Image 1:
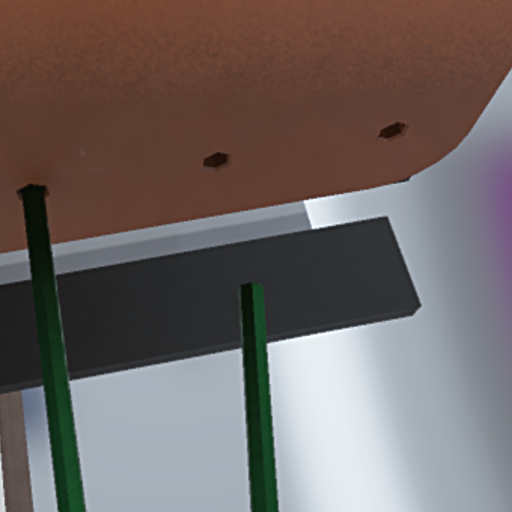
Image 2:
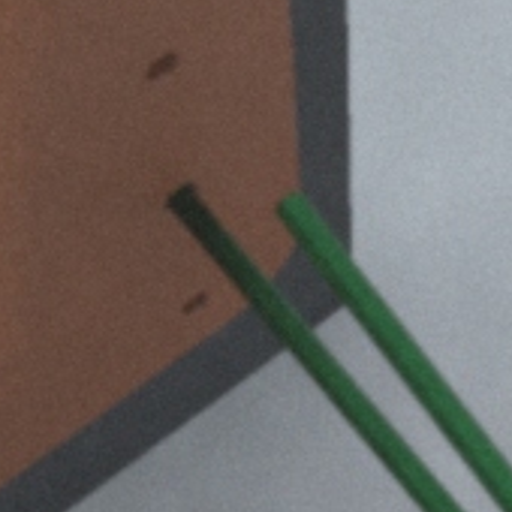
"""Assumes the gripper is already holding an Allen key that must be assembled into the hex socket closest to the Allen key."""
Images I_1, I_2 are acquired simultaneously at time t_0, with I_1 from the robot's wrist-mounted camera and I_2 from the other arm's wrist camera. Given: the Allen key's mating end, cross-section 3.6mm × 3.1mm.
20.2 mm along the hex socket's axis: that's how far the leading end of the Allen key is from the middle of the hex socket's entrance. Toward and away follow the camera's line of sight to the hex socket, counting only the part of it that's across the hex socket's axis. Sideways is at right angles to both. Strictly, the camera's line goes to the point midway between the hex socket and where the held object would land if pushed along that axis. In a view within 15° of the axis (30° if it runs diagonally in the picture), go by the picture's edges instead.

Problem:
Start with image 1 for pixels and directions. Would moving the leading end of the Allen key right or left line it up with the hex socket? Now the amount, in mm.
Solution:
0 mm
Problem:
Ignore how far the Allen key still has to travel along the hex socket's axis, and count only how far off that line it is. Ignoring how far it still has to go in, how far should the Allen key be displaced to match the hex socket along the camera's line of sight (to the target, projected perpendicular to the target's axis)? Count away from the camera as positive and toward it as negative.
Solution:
-1 mm
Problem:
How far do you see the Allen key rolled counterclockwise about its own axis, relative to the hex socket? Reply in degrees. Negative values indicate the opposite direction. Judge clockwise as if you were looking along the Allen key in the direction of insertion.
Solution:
-0.7
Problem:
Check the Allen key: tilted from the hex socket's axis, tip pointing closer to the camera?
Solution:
No
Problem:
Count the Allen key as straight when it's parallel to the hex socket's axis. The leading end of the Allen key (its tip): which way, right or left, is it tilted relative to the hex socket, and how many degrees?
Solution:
Right, 10.5°
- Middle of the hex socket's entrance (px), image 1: x=216, y=162
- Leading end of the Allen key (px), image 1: x=250, y=286
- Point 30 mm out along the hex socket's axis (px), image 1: x=268, y=353
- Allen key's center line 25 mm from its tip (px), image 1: x=262, y=478
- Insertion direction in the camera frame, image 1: [-0.19, -0.88, 0.43]
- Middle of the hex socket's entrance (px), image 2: x=162, y=69
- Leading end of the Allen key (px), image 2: x=286, y=200
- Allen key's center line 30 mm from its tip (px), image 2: x=478, y=451
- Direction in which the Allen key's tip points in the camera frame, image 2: [-0.59, -0.71, 0.39]
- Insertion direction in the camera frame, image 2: [-0.60, -0.59, 0.54]
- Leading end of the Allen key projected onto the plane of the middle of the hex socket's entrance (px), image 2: x=167, y=64
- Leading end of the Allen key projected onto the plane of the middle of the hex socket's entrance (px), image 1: x=217, y=164
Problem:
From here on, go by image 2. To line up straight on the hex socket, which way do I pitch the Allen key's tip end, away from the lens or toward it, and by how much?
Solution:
Away from the lens, 10.2°
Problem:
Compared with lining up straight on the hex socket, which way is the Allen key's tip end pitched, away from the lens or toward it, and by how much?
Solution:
Toward the lens, 10.2°
